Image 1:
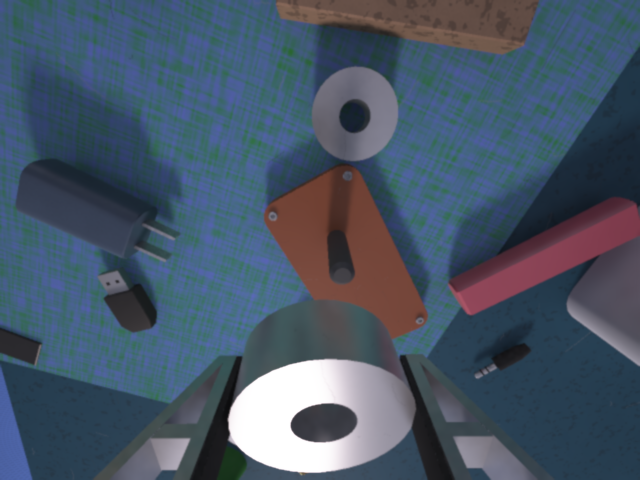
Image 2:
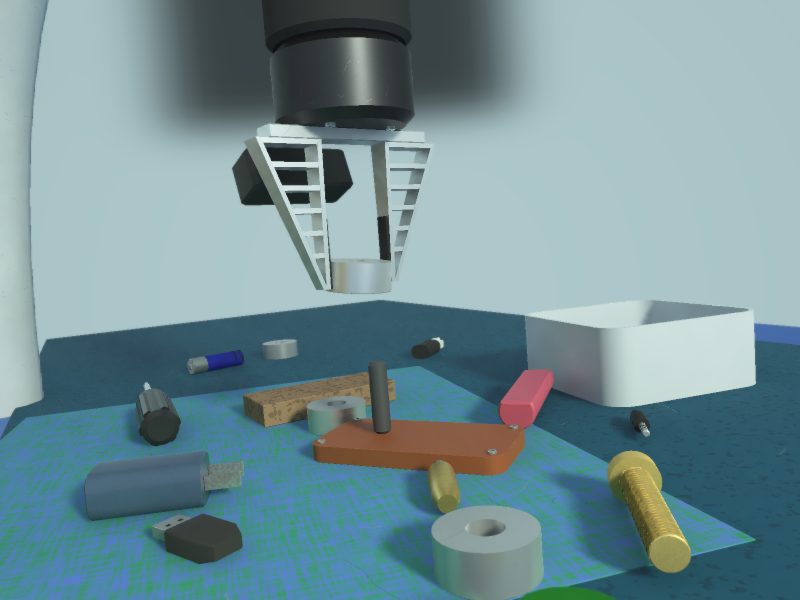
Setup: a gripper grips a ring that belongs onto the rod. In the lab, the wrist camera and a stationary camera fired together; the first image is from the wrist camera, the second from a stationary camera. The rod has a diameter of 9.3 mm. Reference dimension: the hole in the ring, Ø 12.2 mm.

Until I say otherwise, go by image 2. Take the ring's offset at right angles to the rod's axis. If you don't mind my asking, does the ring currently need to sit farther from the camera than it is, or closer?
farther

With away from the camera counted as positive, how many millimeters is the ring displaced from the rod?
-4.7 mm

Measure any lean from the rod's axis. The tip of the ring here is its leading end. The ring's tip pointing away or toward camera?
away

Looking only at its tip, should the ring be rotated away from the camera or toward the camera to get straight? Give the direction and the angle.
Toward the camera, 3°

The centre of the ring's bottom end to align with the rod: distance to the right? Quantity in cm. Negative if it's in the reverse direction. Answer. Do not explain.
0.67

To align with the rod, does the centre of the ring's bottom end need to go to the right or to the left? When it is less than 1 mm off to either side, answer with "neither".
Right
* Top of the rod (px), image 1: [342, 275]
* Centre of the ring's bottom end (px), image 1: [319, 356]
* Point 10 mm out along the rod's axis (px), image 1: [344, 291]
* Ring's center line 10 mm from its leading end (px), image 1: [322, 400]
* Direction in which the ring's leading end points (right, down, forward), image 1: [-0.06, -0.45, 0.89]
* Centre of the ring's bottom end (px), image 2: [357, 289]
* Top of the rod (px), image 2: [376, 361]
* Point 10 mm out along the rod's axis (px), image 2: [375, 341]
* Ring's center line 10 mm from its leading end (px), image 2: [357, 269]
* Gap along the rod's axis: 3.70 cm
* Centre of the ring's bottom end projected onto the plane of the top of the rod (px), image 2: [363, 364]
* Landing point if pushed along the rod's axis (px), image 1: [319, 276]

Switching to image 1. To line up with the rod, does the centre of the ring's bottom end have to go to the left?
No

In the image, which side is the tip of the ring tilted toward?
Left

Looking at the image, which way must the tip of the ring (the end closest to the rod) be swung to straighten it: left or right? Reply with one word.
right
